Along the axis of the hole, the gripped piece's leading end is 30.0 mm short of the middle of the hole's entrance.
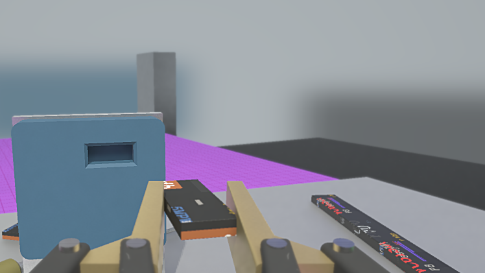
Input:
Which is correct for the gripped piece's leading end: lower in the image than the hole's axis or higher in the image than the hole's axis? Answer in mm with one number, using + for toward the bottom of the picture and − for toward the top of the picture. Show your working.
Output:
Leading end at (176, 186), hole at (111, 155)
Gap along the axis ≈ 30.0 mm
Pushed straight in, it lands at (163, 171)
Its miss has a component of 18.0 px toward the bottom of the picture
Scale that way ≈ 2.15 px/mm
Offset = 18.0 / 2.15 = 8.4 mm
Answer: 8.4
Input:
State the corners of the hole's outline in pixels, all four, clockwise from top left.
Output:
(87, 146), (133, 144), (134, 163), (88, 165)
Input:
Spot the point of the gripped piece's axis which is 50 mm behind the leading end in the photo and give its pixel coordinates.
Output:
(210, 228)
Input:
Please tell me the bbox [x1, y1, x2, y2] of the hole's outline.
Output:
[87, 144, 134, 165]
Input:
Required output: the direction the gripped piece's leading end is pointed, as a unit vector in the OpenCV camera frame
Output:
[-0.20, -0.17, 0.97]
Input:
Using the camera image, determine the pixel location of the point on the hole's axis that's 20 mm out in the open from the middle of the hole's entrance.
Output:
(113, 163)
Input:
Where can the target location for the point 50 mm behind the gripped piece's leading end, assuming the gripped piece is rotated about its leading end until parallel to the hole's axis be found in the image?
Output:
(210, 228)
